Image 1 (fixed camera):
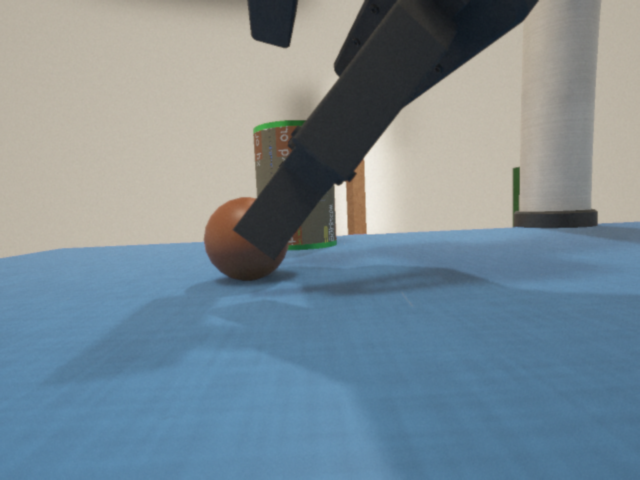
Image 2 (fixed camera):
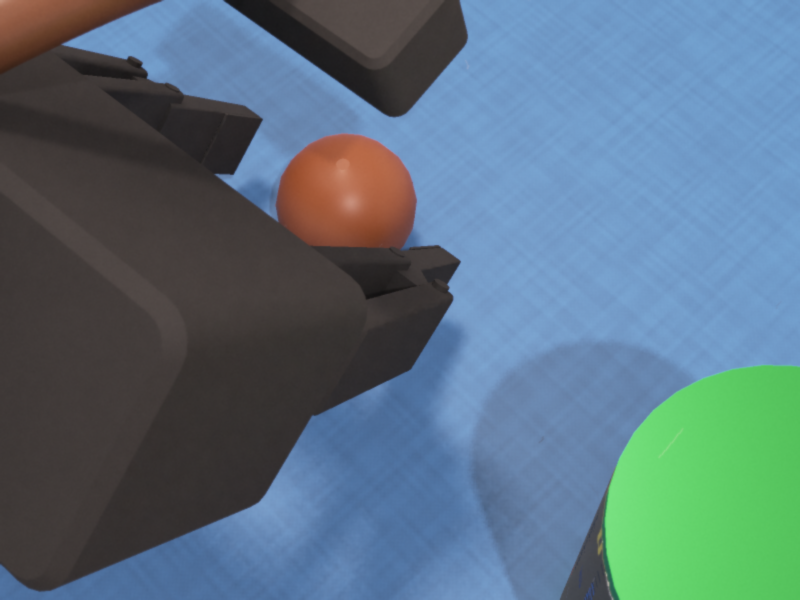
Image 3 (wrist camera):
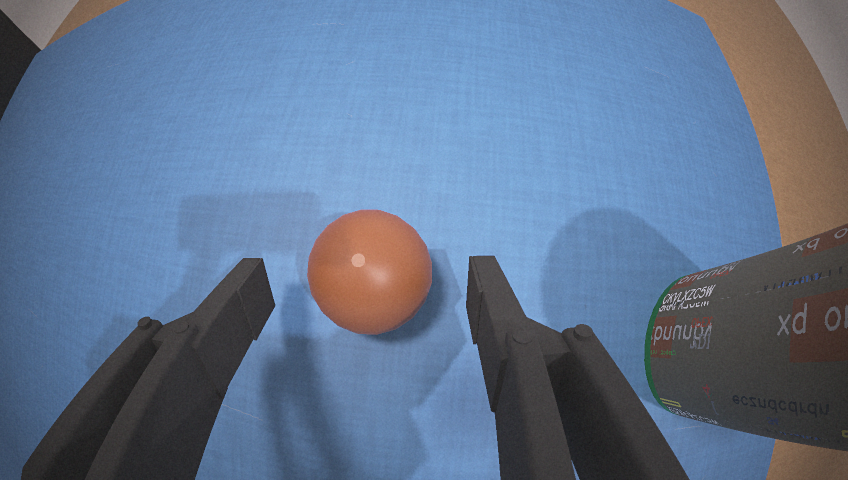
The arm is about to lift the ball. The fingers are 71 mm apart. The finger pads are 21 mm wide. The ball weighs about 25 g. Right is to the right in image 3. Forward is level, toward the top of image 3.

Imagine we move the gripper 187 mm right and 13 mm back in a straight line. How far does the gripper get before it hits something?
About 18 mm
